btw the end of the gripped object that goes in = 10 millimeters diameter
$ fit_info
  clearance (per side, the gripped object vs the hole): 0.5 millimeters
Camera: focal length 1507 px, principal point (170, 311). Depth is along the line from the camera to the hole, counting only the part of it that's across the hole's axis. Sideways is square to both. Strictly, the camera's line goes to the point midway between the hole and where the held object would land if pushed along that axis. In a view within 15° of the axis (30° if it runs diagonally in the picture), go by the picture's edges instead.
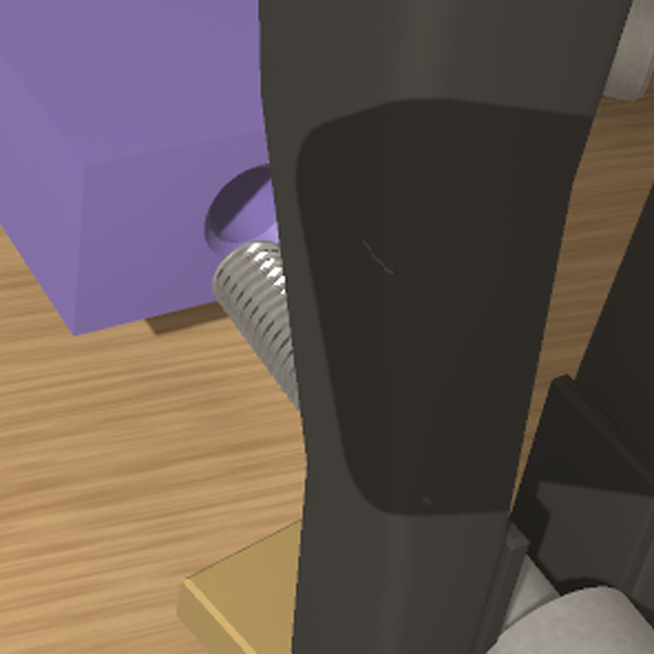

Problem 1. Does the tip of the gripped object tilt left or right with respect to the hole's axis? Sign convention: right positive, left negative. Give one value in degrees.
1

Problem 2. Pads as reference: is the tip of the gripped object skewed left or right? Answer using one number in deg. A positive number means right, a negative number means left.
1

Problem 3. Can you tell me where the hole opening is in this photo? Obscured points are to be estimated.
(255, 212)

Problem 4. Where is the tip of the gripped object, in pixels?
(247, 271)

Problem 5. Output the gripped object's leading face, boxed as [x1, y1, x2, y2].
[211, 239, 283, 303]

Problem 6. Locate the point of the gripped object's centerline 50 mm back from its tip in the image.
(485, 583)

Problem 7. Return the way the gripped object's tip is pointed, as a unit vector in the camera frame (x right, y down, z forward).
[-0.42, -0.62, 0.66]

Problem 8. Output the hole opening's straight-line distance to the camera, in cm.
18.3 cm

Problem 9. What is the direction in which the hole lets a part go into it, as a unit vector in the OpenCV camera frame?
[-0.44, -0.60, 0.66]

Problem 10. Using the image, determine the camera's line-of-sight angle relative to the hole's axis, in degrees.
48 degrees

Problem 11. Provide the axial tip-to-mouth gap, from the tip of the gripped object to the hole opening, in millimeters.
6.6 mm

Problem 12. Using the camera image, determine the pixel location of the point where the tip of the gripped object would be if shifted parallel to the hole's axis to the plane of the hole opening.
(221, 239)

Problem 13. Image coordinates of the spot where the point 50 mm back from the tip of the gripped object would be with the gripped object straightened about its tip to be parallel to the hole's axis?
(495, 575)

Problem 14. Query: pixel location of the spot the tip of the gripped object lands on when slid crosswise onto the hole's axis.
(282, 243)
